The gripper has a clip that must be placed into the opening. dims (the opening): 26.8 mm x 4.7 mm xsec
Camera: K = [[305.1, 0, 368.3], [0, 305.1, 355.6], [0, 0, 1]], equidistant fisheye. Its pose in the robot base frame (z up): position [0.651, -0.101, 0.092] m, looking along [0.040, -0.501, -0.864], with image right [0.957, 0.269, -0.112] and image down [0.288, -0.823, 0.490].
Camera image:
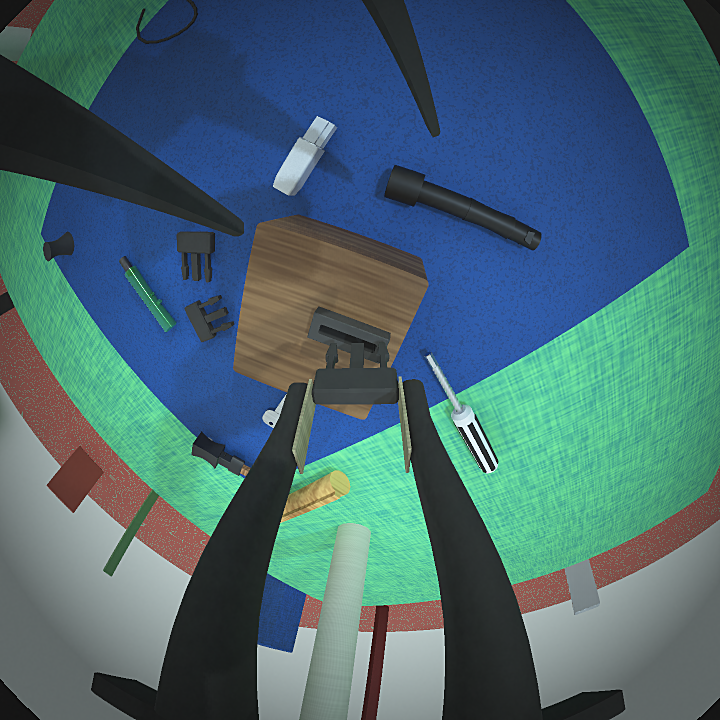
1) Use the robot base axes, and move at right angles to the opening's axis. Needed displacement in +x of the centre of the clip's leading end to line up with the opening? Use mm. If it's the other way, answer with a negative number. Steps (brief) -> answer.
Move right ≈ -5.5 mm, along [1.00, -0.05, 0.00]
Move away from the camera ≈ 0.0 mm, along [-0.05, -1.00, 0.00]
x: -5.5 × 1.0 + 0.0 × -0.05 = -5.5 mm
=> -5.5
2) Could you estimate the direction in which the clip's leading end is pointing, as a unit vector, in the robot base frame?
[-0.12, 0.02, -0.99]
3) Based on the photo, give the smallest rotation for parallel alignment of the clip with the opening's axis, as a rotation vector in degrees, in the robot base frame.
[-1, -7, 0]
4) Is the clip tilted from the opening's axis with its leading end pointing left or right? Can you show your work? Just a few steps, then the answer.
Leading end at [357, 346]
30 mm back along its center line: [355, 390]
If it were straight, that would be at [345, 386]
The difference has a component of 10.7 px right
At about 2.83 px/mm, that's 10.7 / 2.83 = 3.8 mm
Its back end leans asin(3.8 / 30) = 7° that way, so its leading end points left
=> left
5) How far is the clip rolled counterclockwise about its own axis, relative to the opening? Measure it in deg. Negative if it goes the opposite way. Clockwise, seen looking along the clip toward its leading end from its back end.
20
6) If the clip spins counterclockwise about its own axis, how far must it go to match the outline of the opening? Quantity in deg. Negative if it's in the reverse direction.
-20
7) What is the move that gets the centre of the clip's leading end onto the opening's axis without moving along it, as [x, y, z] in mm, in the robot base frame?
[-5.5, 0.3, 0.0]
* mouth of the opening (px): [347, 339]
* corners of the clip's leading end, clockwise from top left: [330, 342], [385, 342], [384, 350], [331, 351]
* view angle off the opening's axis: 28°
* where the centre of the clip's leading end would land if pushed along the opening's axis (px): [358, 343]
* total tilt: 7°
